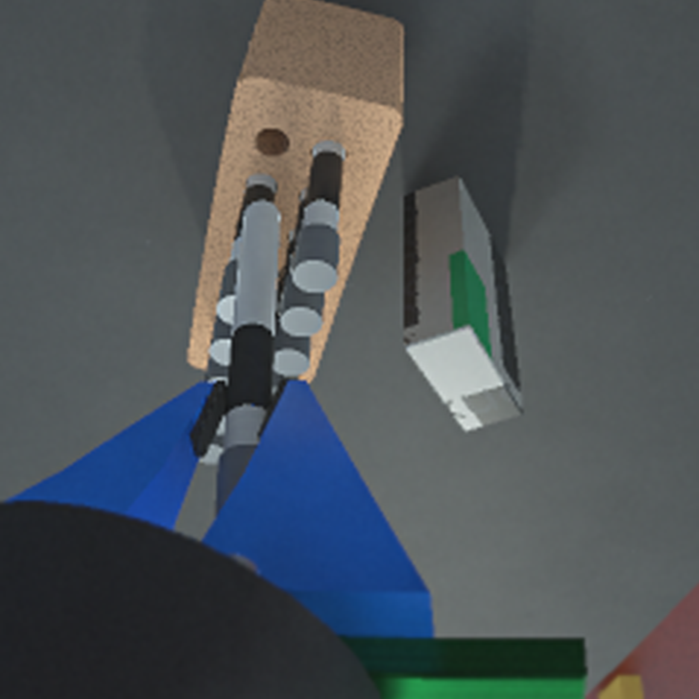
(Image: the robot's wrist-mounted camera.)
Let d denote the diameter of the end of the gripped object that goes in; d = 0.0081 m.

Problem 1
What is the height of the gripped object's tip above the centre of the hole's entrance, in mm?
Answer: 32.3 mm
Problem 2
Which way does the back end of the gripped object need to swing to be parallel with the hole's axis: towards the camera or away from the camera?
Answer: away
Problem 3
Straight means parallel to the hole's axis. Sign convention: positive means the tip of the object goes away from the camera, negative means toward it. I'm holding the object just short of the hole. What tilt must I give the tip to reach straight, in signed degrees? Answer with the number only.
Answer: -5
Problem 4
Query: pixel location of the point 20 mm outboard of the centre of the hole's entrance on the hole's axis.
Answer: (261, 191)
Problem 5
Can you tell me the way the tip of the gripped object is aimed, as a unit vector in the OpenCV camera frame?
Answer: [-0.16, -0.76, 0.63]
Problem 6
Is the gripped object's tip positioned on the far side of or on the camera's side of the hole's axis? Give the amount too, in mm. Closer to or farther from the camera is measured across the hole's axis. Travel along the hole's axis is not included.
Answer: camera's side, 3.5 mm
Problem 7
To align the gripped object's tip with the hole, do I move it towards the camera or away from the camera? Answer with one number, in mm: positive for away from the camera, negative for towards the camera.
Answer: 3.5
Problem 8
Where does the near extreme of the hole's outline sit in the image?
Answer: (275, 128)
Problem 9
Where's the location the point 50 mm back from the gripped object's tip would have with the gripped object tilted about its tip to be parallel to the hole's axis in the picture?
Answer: (232, 393)
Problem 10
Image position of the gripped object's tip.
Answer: (262, 214)
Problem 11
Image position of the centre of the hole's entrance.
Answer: (272, 142)
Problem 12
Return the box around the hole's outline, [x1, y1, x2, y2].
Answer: [254, 128, 289, 156]
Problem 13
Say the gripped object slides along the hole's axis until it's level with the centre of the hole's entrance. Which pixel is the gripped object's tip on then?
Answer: (278, 132)
